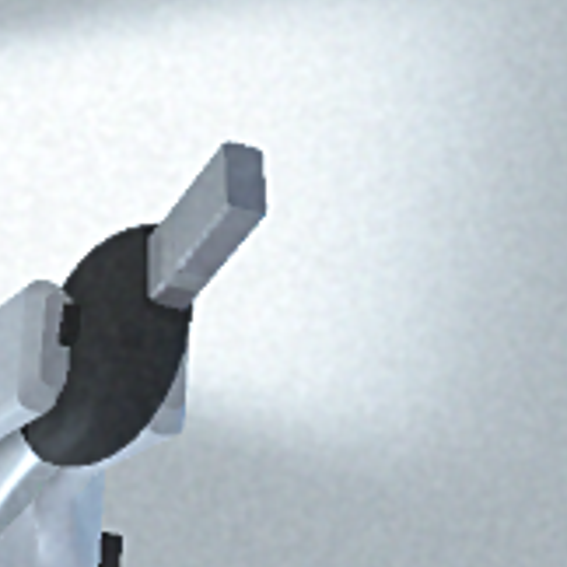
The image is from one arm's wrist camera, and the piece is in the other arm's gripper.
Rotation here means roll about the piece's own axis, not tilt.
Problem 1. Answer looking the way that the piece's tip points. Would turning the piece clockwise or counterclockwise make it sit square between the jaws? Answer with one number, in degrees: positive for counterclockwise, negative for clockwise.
-5

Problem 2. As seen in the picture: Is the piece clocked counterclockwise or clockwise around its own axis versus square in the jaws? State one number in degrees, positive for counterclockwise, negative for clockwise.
-5

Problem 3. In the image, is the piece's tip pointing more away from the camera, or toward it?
toward
